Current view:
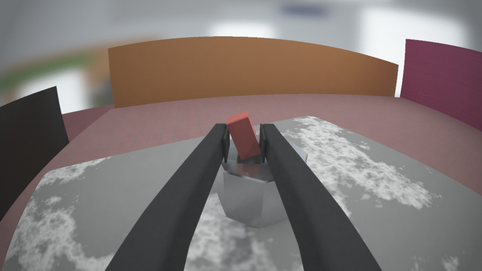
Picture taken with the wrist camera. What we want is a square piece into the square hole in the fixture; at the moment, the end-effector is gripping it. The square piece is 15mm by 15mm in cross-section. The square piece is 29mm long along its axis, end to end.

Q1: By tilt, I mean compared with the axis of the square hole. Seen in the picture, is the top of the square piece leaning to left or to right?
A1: left
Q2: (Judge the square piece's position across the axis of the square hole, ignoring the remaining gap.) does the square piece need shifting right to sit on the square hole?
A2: no
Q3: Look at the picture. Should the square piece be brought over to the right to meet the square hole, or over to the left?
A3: left
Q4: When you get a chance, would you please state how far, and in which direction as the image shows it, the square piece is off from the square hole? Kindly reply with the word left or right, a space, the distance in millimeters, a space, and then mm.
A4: right 1 mm
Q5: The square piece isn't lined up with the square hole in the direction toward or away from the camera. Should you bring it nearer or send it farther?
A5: Nearer
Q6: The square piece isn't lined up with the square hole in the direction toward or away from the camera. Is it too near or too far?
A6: Too far
